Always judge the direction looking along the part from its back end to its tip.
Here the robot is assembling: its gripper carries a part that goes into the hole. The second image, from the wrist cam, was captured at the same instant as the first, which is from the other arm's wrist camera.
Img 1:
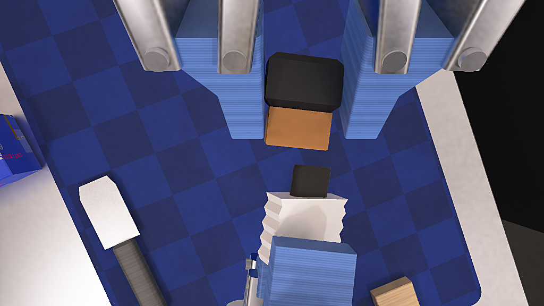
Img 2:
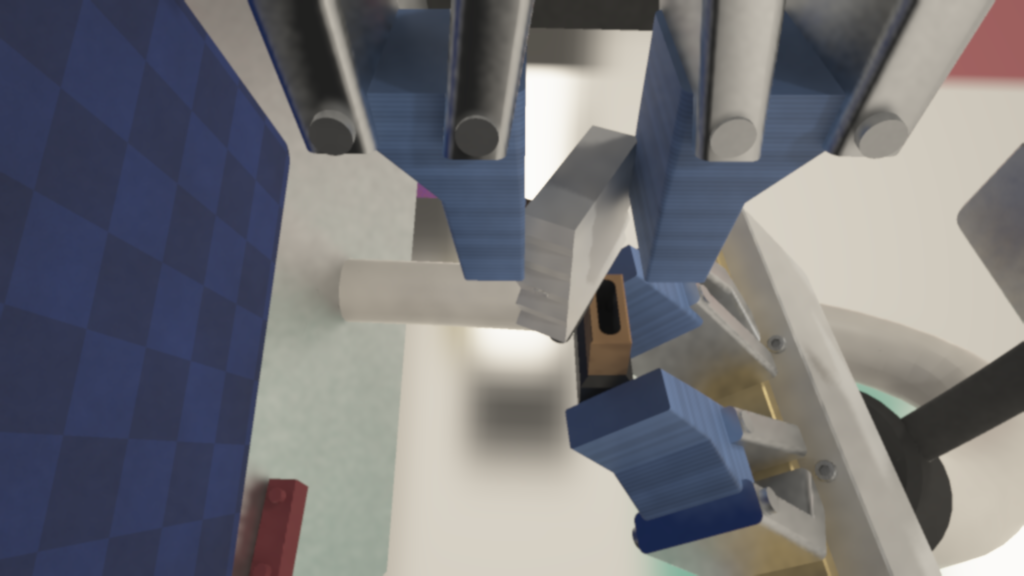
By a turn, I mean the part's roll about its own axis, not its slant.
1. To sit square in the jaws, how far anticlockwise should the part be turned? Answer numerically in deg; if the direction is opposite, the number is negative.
26
